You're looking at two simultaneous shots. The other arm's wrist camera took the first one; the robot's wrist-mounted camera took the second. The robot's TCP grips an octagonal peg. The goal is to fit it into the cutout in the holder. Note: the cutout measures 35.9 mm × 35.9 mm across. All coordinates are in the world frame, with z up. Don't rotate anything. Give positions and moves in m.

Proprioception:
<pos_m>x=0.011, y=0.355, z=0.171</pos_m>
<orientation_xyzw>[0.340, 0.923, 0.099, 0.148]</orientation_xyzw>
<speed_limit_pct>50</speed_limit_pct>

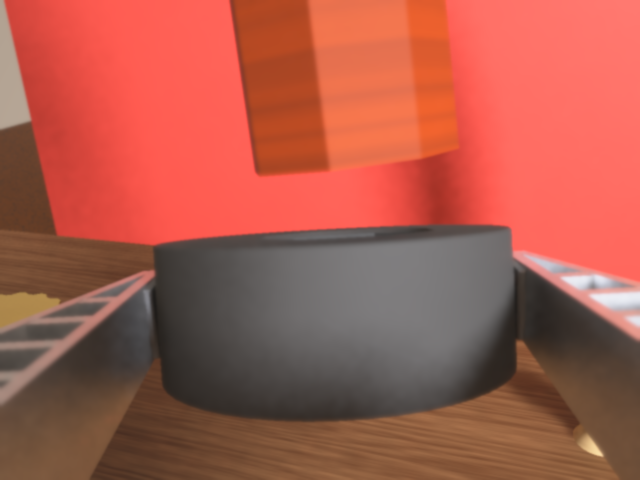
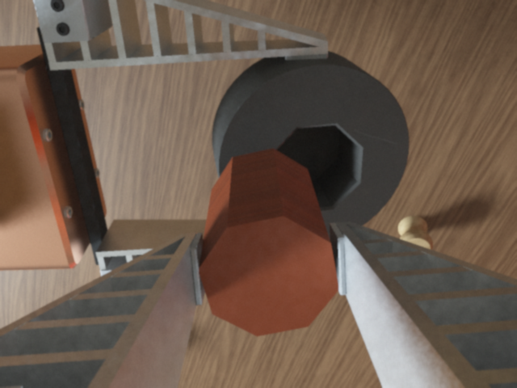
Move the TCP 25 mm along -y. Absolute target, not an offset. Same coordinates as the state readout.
x=0.011, y=0.330, z=0.171
